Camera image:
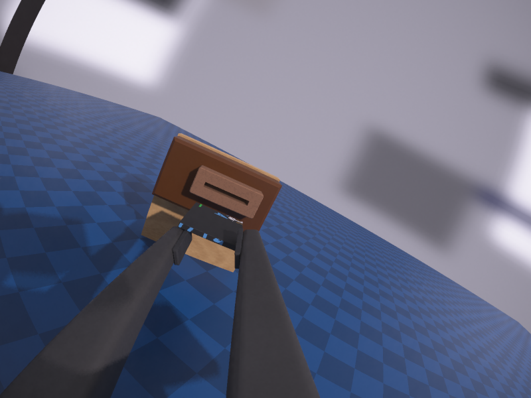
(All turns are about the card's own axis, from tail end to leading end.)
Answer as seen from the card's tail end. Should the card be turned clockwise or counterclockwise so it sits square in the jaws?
counterclockwise

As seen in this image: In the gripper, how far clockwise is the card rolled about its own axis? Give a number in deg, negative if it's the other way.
23

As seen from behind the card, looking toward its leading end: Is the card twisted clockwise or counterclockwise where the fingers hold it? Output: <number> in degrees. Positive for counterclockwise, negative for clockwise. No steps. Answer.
-23

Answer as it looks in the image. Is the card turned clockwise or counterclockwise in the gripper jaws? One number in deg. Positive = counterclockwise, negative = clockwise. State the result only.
-23
